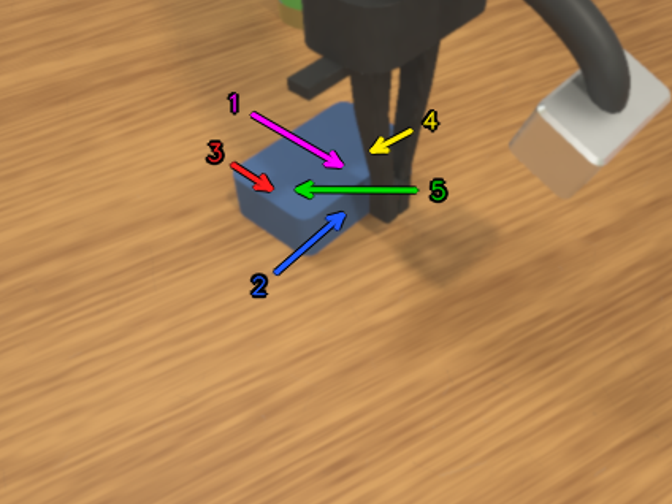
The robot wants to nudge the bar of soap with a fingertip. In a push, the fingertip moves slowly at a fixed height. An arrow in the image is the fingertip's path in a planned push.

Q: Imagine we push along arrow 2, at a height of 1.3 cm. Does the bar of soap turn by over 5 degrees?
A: Yes
